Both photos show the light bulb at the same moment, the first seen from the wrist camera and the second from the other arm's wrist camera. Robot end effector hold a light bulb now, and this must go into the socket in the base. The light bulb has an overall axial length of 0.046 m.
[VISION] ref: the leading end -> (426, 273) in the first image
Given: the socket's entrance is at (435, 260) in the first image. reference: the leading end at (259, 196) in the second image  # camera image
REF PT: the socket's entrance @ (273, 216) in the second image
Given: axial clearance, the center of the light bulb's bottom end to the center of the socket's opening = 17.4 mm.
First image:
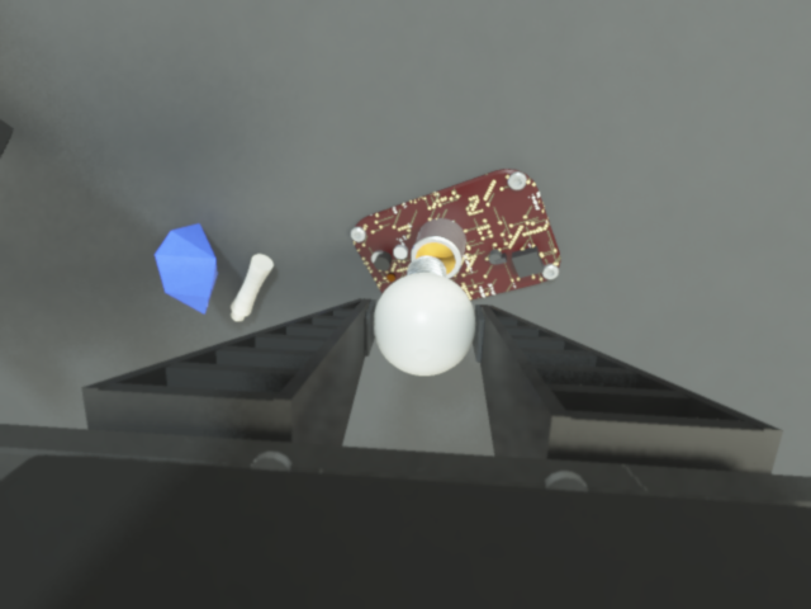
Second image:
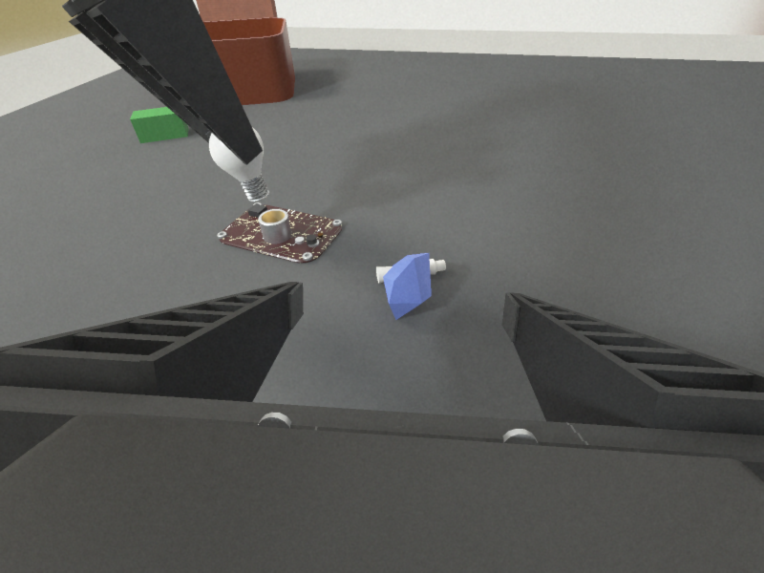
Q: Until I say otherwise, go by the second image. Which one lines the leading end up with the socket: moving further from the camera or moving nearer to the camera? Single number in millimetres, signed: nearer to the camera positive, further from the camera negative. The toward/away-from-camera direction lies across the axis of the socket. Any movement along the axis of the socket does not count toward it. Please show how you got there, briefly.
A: The second image: leading end at (259, 196), socket at (273, 216)
The first image: leading end at (426, 273), socket at (435, 260)
Let g be the gap along the axis, d the offset away from the second image's camera, and s the offset to the right in the second image
s ≈ -5.2 mm
In the second image it looks 13.7 mm out along the axis: 0.86 g + 0.51 d + 0.01 s = 13.7
In the first image it looks -1.6 mm across the axis (right is positive): 0.99 d - 0.17 s = -1.6
Solving: g = 17.5 mm, d = -2.5 mm
Answer: -2.5

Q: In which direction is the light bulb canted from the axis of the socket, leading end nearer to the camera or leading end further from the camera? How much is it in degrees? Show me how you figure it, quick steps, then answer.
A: If it were straight, the light bulb would be seen about 62° from end-on
It's seen about 68° from end-on
Its tail end leans 68 - 62 = 6° further from the camera, so its leading end points nearer to the camera
Answer: nearer, 6°

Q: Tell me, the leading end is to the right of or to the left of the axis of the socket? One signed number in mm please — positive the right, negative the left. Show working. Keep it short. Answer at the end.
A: Leading end at (259, 196), socket at (273, 216)
Gap along the axis ≈ 17.4 mm
Pushed straight in, it lands at (265, 220)
Its miss has a component of 8.2 px to the left
Scale that way ≈ 1.57 px/mm
Offset = 8.2 / 1.57 = 5.2 mm
Answer: -5.2

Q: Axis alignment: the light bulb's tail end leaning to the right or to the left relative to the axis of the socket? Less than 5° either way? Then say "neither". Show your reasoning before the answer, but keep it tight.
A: Leading end at (259, 196)
20 mm back along its center line: (245, 166)
If it were straight, that would be at (251, 166)
The difference has a component of 5.9 px to the left
At about 1.74 px/mm, that's 5.9 / 1.74 = 3.4 mm
Its tail end leans asin(3.4 / 20) = 10° that way, so its leading end points to the right
Answer: left
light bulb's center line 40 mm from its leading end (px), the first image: (423, 341)
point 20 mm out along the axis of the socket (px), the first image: (425, 291)
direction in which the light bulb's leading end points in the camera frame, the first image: [0.07, -0.52, 0.85]
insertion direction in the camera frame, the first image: [0.23, -0.60, 0.77]
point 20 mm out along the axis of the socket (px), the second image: (266, 189)
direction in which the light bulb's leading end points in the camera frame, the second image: [0.23, 0.75, 0.62]
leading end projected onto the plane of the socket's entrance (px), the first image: (435, 246)
